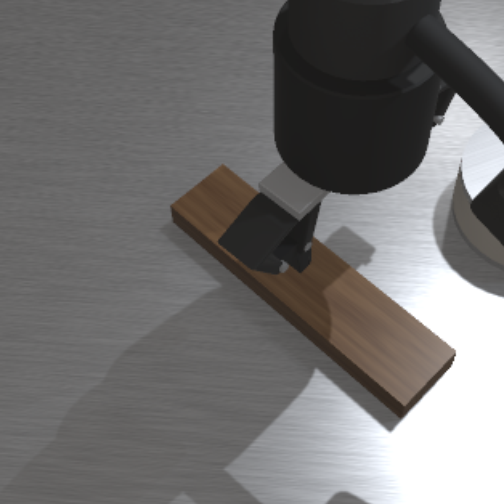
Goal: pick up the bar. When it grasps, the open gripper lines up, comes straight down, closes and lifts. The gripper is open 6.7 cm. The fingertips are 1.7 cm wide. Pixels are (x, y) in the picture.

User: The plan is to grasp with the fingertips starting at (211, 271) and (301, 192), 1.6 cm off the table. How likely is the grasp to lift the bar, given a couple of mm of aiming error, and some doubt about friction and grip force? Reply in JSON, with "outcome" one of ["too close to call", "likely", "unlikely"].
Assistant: {"outcome": "too close to call"}
